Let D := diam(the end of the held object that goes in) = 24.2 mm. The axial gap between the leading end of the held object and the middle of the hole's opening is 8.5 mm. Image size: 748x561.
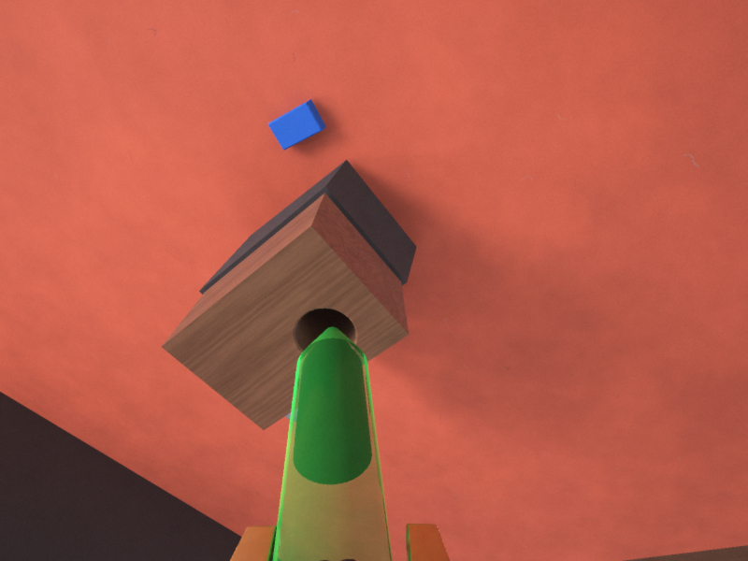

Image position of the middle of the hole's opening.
[325, 335]
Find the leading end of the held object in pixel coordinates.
[332, 333]
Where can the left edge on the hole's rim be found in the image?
[295, 331]
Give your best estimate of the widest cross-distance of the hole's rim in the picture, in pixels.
61 px
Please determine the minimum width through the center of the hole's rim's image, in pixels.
51 px
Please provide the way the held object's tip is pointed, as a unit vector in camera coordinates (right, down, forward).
[-0.09, -0.43, 0.90]
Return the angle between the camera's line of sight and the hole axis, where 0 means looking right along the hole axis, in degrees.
34°
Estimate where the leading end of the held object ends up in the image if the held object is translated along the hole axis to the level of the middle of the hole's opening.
[334, 322]
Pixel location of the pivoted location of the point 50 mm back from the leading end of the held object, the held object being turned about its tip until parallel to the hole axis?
[317, 430]
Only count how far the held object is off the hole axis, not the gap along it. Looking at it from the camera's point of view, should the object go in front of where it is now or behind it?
behind
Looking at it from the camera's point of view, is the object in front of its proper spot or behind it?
front
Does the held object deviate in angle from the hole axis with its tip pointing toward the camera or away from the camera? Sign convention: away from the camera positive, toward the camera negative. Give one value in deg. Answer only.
1
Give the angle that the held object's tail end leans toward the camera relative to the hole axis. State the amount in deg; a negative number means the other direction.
1
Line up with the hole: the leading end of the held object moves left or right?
Left
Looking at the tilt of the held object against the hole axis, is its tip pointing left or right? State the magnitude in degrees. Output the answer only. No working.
Left, 5°
